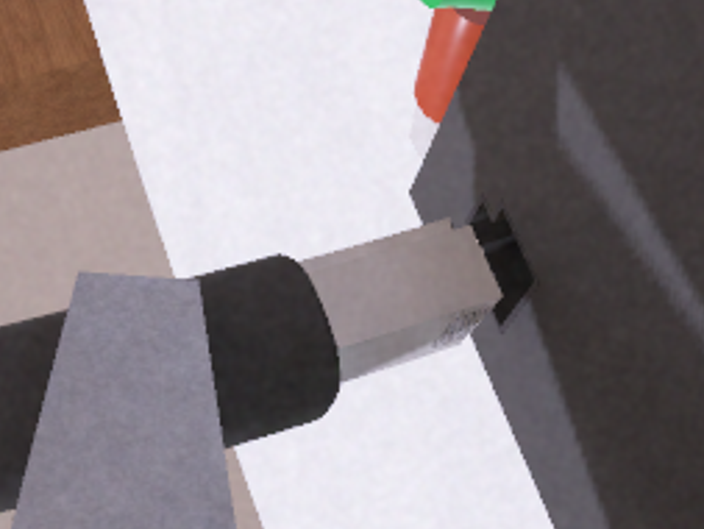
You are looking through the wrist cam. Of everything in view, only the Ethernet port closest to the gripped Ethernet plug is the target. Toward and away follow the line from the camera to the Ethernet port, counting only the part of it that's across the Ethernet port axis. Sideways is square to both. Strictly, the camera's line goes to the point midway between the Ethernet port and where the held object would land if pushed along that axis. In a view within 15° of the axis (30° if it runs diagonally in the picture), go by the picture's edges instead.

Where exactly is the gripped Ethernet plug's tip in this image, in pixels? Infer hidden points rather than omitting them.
(467, 286)
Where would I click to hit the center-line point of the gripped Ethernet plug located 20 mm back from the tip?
(246, 353)
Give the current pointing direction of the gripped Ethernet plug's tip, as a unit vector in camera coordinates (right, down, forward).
[0.90, -0.17, 0.39]
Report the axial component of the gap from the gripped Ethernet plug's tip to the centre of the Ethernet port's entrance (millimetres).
3.6
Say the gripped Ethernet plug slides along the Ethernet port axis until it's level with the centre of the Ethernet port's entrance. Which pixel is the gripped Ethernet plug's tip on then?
(505, 273)
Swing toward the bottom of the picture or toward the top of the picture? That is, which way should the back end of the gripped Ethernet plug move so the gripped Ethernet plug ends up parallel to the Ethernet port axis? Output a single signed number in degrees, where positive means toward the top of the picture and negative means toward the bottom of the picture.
-1
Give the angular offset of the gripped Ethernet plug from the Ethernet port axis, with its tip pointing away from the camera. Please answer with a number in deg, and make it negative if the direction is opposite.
5
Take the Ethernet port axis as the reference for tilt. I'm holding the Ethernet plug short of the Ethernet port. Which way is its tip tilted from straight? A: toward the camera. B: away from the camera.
B
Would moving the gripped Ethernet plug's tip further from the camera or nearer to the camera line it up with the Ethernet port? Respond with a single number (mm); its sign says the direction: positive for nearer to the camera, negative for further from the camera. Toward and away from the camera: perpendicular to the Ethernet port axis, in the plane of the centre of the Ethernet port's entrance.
-0.6
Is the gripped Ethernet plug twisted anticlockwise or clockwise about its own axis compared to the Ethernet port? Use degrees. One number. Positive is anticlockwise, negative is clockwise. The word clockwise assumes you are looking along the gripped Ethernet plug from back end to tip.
0
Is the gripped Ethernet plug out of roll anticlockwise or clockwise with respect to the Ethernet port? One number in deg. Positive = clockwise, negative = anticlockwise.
0
